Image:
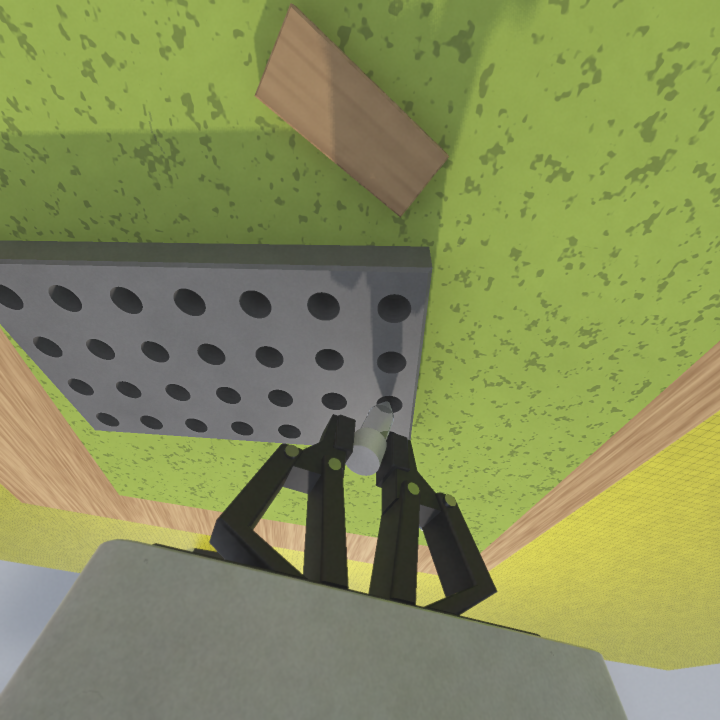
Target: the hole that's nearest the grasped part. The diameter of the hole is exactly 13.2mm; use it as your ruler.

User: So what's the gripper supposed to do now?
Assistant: Tilt the grasped part's rear end 12° right and 16° away from the camera, pivoting on its leading end. Move the grasped part 1 mm right and 1 mm away from the camera. Then push it straight in.
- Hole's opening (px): [389, 404]
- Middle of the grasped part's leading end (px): [386, 403]
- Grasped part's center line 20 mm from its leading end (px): [376, 427]
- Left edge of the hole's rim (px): [376, 404]
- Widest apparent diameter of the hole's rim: 26 px
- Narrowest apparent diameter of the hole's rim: 17 px
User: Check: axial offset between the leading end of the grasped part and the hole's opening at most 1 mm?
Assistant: Yes
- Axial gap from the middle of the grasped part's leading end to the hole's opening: 1 mm
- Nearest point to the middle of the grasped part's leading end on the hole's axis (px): [389, 405]
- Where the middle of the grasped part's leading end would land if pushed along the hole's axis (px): [386, 402]
